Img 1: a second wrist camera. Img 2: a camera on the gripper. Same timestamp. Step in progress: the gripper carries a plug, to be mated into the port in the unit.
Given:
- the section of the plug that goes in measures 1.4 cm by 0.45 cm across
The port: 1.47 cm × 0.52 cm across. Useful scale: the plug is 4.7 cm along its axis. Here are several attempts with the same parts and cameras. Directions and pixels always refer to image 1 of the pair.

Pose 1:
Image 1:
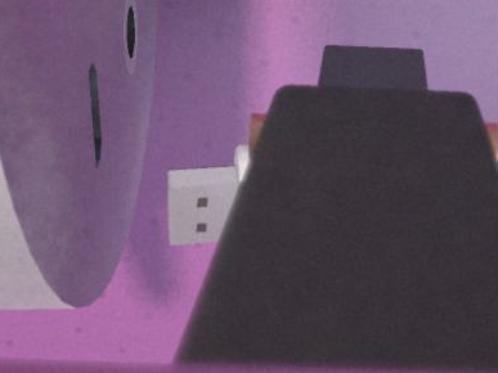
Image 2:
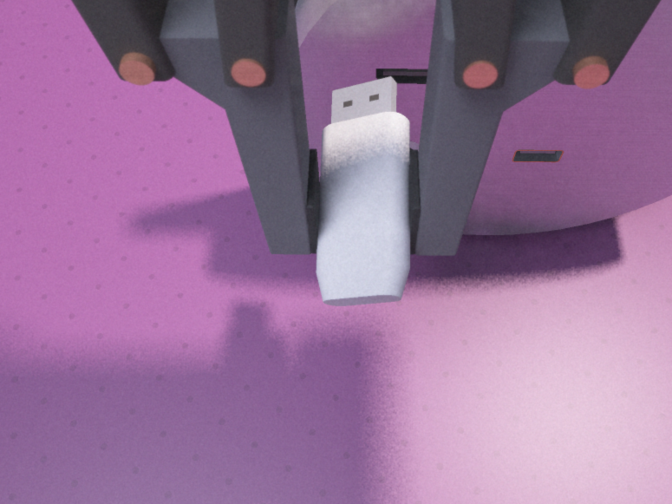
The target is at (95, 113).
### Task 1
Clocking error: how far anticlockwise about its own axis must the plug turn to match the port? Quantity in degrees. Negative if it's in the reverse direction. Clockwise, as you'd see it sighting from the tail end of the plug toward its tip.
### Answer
-26
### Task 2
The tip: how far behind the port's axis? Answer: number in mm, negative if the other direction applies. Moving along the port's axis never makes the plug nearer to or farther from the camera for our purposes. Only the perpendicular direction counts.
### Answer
-2.8
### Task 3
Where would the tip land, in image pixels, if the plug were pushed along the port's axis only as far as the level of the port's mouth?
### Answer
(90, 204)
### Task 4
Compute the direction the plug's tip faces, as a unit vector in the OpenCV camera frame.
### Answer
[-0.97, 0.05, -0.25]

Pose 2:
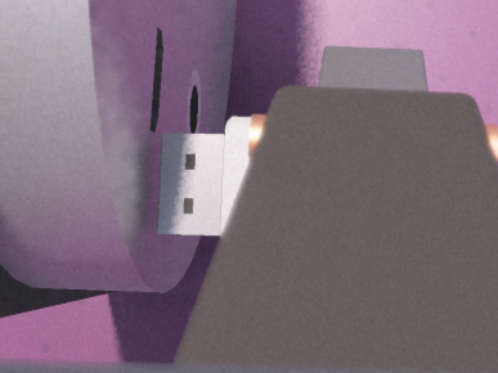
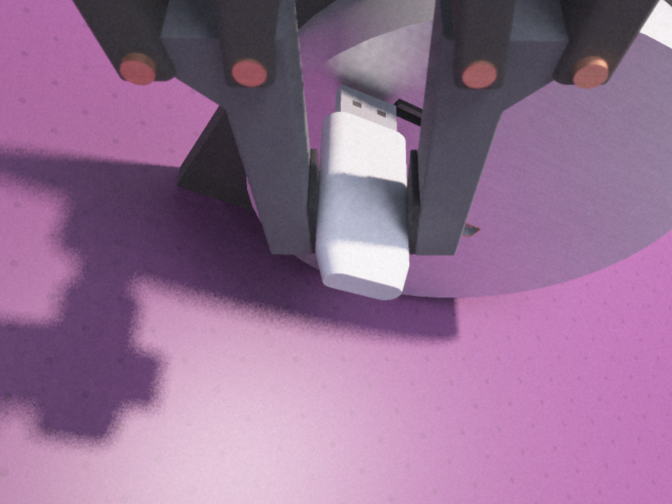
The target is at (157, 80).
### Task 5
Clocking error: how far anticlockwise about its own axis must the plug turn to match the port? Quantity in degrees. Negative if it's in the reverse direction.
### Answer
-3
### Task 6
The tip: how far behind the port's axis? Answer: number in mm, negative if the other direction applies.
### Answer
-0.4
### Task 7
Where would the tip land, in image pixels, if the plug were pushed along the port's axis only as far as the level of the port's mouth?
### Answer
(151, 182)
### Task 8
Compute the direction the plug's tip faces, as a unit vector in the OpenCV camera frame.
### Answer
[-1.00, -0.03, -0.05]

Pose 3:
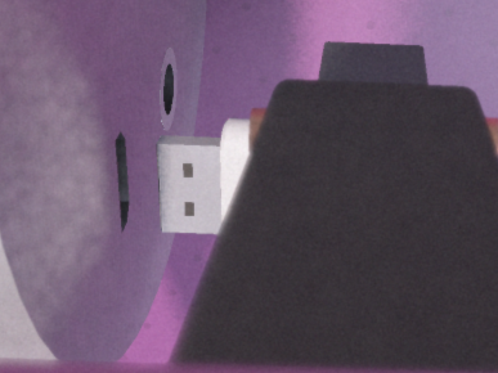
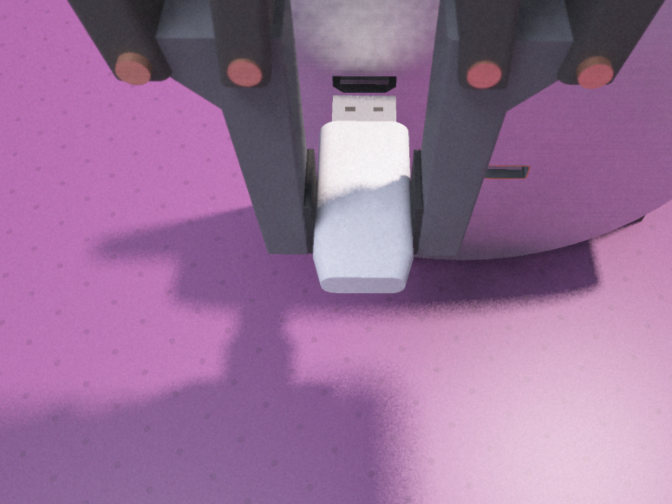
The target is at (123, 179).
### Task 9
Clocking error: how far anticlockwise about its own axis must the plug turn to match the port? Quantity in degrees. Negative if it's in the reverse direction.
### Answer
0
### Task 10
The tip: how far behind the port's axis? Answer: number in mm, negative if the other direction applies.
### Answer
0.0
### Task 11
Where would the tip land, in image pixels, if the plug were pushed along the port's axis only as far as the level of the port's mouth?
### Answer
(123, 179)
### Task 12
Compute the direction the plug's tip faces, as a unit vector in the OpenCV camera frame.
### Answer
[-1.00, -0.04, -0.03]

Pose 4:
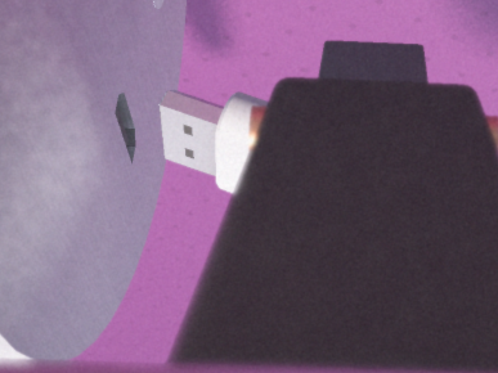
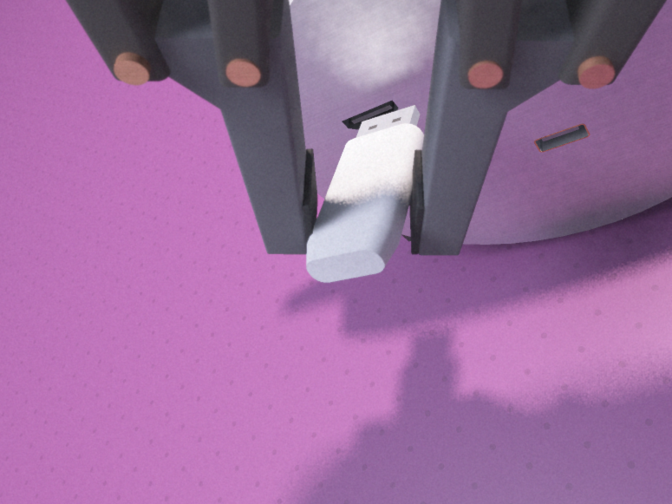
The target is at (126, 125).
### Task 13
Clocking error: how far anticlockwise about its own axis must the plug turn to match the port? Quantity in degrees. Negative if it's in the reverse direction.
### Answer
2
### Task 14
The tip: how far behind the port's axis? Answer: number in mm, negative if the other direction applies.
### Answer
-9.0
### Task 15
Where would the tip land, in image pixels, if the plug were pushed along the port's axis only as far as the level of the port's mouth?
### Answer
(112, 118)
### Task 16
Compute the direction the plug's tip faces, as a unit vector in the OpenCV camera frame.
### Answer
[-0.95, -0.32, 0.07]
